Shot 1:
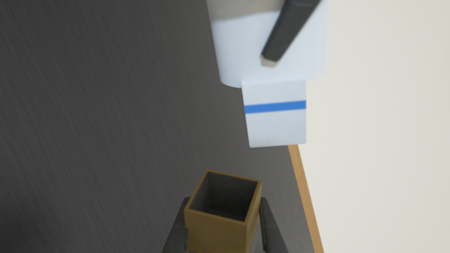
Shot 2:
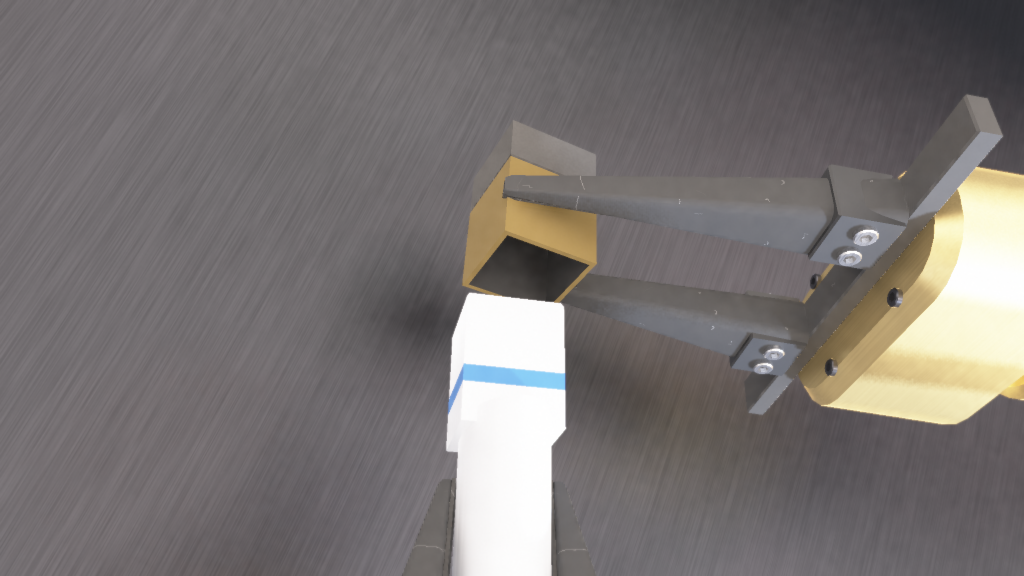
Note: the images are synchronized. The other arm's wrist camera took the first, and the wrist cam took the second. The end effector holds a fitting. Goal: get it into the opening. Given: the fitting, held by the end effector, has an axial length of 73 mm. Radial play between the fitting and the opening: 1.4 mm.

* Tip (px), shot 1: [276, 129]
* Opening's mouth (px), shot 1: [224, 194]
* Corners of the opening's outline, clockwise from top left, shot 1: [207, 171], [258, 181], [244, 222], [188, 208]
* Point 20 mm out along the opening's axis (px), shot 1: [224, 157]
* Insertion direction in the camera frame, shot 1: [0.01, 0.81, 0.58]
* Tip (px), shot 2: [506, 318]
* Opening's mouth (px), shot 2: [527, 274]
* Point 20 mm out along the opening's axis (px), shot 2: [524, 339]
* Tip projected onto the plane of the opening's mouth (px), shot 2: [513, 220]
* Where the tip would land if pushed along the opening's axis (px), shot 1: [271, 182]
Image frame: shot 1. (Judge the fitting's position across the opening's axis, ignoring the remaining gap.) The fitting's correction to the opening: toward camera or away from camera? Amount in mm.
Toward camera, 9 mm.
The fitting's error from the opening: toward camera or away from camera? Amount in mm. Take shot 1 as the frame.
Away from camera, 9 mm.
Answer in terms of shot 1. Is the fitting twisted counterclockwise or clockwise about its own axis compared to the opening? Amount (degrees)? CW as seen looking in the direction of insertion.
14 degrees counterclockwise
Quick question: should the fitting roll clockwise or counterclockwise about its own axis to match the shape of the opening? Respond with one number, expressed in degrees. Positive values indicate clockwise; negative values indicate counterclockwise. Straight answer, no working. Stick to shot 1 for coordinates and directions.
14
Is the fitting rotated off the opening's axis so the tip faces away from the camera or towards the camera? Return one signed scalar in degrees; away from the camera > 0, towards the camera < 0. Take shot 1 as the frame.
4
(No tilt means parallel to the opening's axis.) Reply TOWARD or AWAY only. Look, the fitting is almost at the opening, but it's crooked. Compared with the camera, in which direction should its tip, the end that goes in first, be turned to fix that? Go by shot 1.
TOWARD
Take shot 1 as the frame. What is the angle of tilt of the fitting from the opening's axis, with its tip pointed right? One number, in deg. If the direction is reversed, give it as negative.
7
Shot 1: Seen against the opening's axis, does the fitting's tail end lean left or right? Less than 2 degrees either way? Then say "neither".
Left
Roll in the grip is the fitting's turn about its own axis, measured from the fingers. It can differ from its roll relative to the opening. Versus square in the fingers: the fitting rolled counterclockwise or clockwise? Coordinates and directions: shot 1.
Clockwise
